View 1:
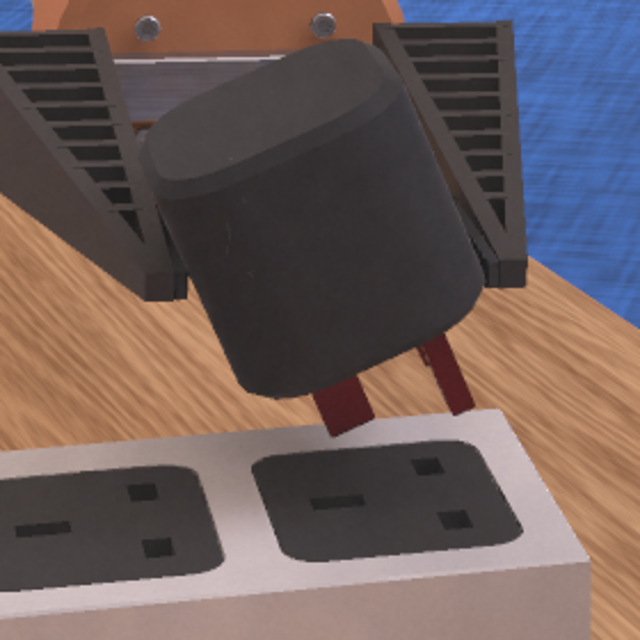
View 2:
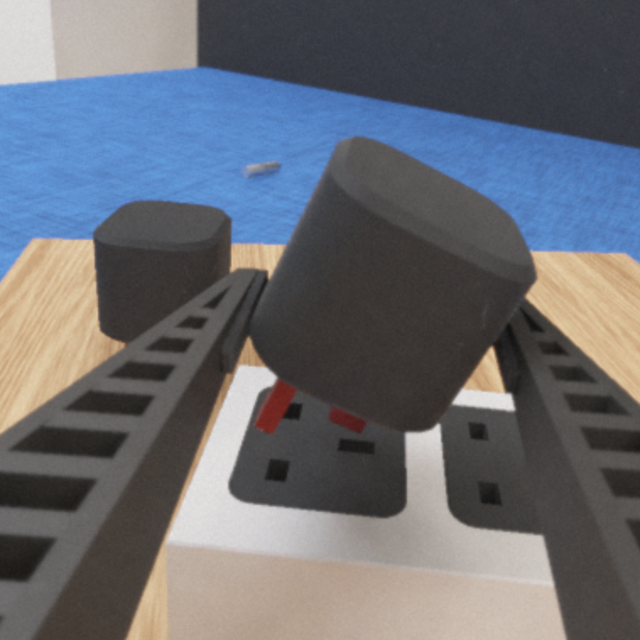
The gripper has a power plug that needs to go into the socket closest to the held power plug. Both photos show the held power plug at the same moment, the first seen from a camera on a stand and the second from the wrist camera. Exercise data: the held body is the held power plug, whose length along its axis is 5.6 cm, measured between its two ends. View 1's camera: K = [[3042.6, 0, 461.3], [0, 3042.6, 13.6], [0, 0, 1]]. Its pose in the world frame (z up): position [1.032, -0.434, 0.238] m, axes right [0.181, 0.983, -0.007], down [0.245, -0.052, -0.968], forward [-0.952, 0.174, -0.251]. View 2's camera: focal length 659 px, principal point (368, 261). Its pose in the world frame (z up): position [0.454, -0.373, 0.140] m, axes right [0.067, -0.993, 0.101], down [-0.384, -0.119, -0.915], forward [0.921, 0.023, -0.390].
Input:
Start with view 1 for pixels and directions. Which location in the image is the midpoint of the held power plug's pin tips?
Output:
(394, 406)
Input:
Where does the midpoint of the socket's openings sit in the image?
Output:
(383, 498)
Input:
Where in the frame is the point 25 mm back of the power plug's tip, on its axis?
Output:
(336, 274)
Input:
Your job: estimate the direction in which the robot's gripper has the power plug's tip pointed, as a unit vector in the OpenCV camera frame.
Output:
[0.36, 0.88, 0.30]
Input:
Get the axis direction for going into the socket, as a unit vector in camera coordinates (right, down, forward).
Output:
[0.01, 0.97, 0.25]
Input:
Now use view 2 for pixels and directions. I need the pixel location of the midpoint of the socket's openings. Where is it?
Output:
(325, 442)
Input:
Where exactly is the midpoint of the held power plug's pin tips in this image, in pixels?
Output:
(313, 409)
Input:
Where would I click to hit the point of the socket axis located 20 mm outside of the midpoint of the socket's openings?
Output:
(331, 371)
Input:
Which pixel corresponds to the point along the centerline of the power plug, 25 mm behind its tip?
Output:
(364, 321)
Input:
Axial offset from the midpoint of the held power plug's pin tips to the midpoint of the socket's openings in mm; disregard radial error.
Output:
13.4 mm
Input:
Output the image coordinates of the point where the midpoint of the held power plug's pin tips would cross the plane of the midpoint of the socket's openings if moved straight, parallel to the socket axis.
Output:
(309, 457)
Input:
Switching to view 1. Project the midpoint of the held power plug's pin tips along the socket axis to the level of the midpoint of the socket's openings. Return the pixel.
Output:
(395, 482)
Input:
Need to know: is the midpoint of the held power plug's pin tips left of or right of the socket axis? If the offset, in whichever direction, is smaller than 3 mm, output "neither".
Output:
neither
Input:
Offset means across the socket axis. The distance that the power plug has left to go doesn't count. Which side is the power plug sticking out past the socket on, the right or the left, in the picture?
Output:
right
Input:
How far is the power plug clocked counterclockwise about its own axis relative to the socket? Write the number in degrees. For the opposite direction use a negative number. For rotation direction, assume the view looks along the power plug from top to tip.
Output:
0
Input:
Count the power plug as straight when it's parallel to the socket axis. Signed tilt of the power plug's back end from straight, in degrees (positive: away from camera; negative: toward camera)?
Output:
-4°
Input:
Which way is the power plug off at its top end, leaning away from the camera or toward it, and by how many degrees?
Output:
Toward the camera, 4°
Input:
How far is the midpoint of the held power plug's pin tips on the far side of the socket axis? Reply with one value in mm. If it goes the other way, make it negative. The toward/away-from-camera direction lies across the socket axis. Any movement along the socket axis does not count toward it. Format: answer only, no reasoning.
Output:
+6.2
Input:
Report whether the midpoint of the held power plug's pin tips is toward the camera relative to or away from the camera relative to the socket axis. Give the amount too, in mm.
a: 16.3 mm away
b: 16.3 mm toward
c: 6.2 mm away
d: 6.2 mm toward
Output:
c
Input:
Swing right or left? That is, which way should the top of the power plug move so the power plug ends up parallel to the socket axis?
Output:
Right
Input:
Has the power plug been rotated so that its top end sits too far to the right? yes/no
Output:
no
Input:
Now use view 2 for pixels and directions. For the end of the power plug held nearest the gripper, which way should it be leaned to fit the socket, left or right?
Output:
left
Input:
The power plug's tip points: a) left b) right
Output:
a
